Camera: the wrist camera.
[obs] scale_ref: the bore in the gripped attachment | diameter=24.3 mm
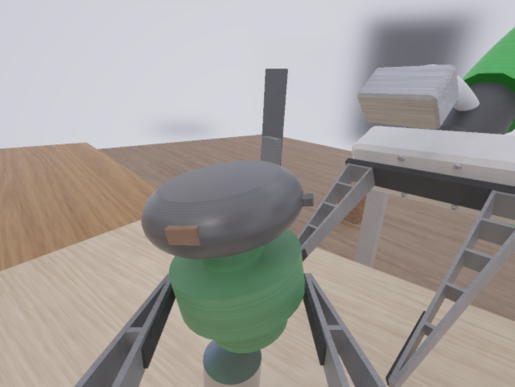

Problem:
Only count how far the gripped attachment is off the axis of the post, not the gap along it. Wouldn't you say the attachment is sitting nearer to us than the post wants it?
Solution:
No
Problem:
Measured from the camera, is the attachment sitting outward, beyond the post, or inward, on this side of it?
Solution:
Outward
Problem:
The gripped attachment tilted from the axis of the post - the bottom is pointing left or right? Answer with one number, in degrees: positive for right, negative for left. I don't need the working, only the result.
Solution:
+11
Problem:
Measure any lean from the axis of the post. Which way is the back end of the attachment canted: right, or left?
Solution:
It's canted left.
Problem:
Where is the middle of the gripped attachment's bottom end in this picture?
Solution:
(249, 318)
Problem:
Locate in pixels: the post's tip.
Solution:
(232, 355)
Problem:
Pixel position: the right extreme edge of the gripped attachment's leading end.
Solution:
(287, 312)
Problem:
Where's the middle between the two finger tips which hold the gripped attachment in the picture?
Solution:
(240, 280)
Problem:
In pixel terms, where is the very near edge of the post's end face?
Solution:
(230, 384)
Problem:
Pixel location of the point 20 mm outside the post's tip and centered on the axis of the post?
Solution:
(233, 316)
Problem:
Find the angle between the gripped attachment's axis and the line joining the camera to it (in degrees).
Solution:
46°
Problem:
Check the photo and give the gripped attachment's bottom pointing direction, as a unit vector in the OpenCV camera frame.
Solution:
[0.15, 0.93, 0.34]
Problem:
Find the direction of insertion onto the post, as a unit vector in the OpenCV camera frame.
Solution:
[-0.05, 0.94, 0.34]
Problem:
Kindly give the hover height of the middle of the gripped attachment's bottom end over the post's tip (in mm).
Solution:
12 mm
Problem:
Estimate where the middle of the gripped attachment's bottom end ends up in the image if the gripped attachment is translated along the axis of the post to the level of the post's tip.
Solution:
(248, 341)
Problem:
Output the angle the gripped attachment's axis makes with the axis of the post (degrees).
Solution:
11°
